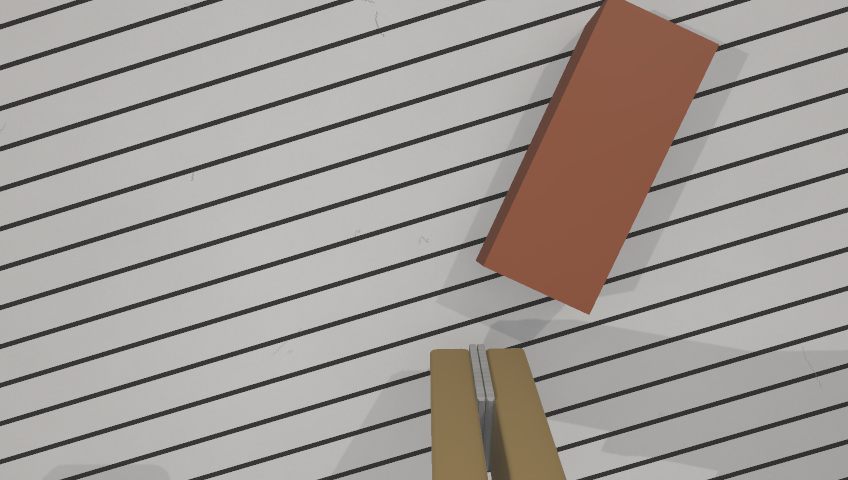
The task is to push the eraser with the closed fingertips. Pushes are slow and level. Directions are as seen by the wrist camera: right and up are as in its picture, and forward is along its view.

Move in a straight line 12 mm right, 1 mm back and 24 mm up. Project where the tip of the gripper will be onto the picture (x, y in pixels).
(530, 270)

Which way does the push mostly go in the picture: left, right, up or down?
up

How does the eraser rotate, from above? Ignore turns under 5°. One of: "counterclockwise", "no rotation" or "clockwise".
no rotation

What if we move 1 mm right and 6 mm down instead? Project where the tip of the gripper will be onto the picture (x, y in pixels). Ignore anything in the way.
(479, 406)
